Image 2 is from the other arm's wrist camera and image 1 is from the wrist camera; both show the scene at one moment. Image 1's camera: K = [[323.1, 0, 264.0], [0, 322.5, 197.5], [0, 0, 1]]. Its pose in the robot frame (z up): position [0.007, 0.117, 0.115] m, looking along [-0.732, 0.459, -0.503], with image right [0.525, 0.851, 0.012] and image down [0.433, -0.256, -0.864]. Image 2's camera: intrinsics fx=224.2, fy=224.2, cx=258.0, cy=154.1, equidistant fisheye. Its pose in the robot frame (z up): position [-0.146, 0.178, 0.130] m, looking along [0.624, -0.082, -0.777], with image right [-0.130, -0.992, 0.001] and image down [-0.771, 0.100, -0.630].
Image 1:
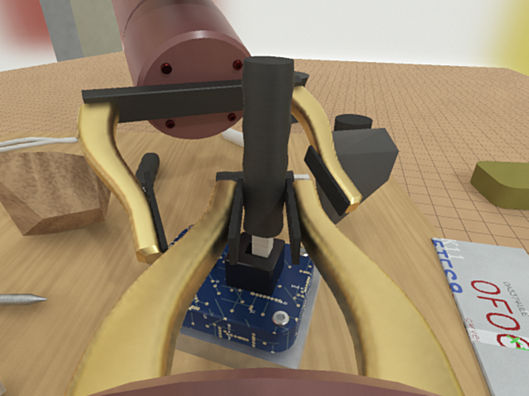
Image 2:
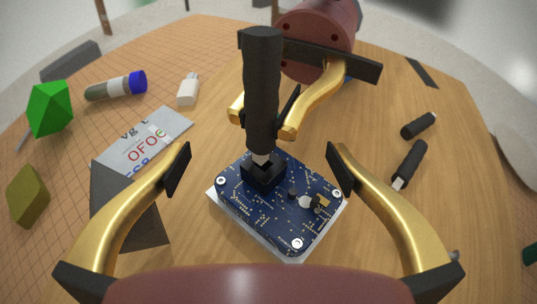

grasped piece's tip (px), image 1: (262, 250)
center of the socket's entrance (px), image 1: (255, 249)
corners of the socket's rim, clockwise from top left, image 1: (250, 241), (267, 245), (261, 256), (244, 252)
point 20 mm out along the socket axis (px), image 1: (255, 204)
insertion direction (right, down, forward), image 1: [-0.01, 0.86, 0.50]
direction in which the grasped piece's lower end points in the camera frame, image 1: [-0.03, 0.84, 0.54]
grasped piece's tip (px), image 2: (260, 160)
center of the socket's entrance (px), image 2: (263, 163)
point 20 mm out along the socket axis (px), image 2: (264, 137)
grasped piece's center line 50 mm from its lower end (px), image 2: (261, 74)
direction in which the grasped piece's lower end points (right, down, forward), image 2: [0.00, 0.66, 0.75]
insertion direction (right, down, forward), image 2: [0.00, 0.63, 0.78]
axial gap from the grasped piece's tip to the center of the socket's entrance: 0.3 mm
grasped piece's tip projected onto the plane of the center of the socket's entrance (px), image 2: (260, 160)
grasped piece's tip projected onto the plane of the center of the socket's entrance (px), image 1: (262, 251)
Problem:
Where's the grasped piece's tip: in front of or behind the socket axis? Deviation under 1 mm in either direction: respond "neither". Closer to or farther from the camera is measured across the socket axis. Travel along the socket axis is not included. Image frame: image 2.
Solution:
behind
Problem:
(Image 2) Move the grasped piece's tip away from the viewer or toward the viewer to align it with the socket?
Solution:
toward
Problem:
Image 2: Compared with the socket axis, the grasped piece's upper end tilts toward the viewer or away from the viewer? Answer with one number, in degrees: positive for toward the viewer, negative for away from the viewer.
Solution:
-3
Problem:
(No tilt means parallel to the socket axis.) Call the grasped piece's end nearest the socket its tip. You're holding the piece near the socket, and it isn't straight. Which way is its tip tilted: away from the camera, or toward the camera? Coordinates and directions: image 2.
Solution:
toward
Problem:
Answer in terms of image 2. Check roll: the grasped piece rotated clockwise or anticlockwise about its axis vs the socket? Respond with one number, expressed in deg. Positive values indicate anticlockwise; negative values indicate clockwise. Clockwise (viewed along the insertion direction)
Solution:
0
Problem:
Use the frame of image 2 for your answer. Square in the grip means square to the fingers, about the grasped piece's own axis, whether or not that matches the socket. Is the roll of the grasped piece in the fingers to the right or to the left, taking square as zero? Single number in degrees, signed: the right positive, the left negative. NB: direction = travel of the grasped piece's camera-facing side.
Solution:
-18
